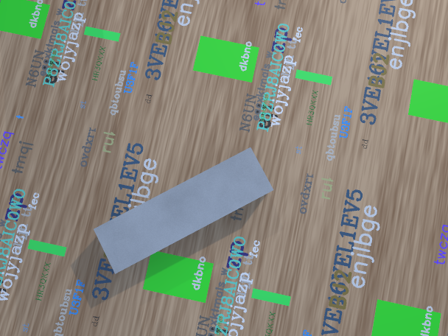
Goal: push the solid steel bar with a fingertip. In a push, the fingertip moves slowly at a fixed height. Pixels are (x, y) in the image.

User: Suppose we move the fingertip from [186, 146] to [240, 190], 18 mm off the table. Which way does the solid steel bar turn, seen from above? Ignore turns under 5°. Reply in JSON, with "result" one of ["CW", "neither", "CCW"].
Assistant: {"result": "CW"}
